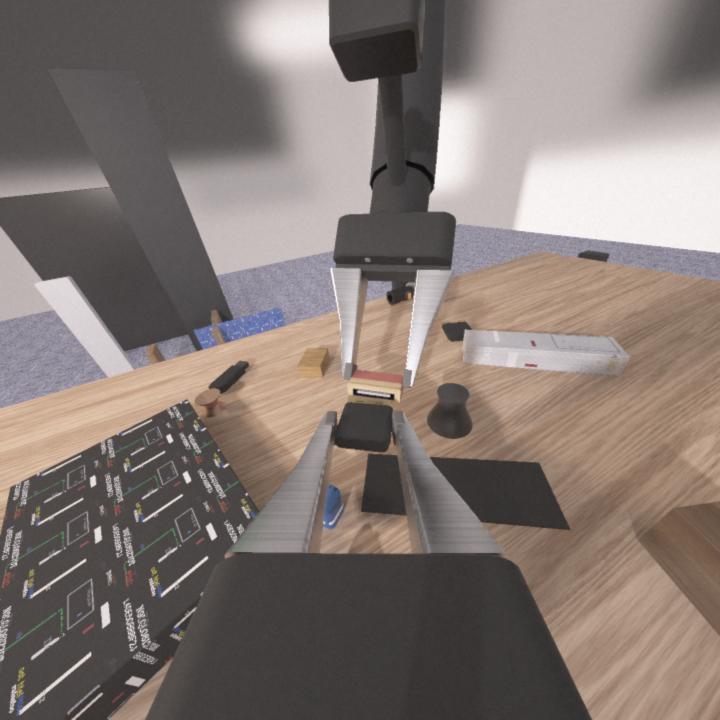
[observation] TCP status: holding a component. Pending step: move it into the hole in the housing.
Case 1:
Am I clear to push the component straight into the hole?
No. Swing the component's tail end 6.2° left, pivoting on its leading end. Then slide it straight in.
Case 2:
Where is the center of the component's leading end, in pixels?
(370, 402)
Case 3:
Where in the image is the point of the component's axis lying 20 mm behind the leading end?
(366, 419)
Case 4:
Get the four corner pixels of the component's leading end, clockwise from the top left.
(348, 397), (392, 400), (391, 406), (348, 403)
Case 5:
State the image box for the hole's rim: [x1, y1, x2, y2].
[353, 388, 394, 400]
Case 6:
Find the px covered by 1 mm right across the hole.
1.3
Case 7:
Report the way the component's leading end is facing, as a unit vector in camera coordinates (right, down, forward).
[0.16, -0.46, 0.88]
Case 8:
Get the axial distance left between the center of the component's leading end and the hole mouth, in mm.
11
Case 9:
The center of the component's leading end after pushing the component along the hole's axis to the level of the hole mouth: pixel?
(373, 394)
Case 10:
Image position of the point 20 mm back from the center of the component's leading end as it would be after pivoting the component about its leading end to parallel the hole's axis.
(363, 418)
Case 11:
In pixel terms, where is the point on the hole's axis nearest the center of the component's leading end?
(370, 402)
